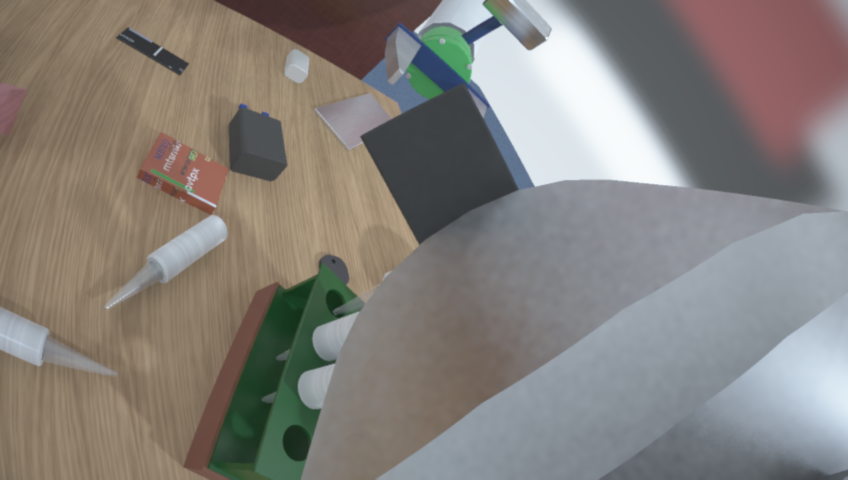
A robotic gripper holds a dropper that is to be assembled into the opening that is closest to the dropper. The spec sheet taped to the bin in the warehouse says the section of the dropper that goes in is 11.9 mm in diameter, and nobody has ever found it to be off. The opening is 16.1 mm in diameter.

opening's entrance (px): (336, 303)
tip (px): (334, 312)
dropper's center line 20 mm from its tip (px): (363, 301)
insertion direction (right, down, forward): [-0.83, 0.38, 0.40]
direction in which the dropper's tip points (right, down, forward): [-0.84, 0.37, 0.40]
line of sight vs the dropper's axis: 50.4 degrees
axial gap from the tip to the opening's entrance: 0 mm
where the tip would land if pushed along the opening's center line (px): (334, 312)
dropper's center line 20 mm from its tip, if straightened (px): (363, 301)
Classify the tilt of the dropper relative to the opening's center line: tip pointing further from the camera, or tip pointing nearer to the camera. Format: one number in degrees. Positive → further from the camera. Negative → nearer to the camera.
-0.3
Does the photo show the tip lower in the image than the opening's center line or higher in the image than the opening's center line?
lower
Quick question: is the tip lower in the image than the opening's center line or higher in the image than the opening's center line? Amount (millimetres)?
lower, 4 mm
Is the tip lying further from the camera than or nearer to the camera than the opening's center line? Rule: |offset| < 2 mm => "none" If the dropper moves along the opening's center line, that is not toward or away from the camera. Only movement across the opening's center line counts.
nearer
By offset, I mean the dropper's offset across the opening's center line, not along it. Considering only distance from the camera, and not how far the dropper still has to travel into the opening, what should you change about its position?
Move it farther from the camera
